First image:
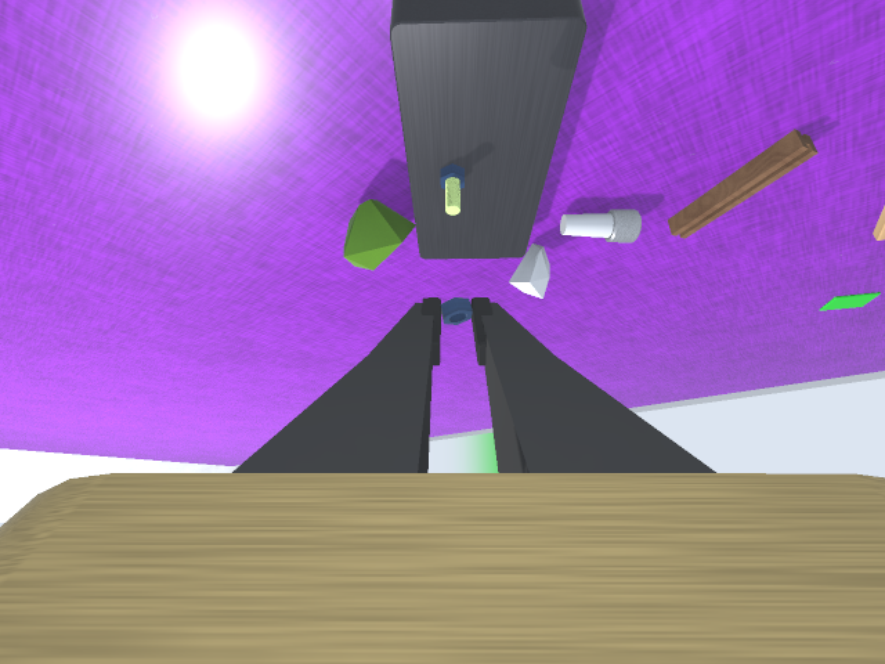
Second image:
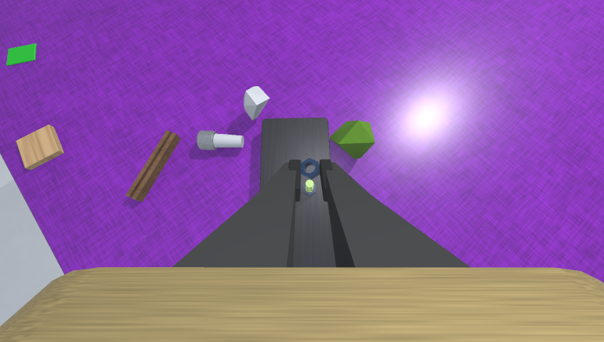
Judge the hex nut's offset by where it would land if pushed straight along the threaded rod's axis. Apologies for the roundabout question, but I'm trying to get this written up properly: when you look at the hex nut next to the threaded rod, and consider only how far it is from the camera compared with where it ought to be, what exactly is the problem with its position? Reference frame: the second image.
It's too close to the camera
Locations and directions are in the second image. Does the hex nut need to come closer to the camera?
No.
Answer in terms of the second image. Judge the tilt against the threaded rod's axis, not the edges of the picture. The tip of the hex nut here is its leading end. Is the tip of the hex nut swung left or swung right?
It's swung right.
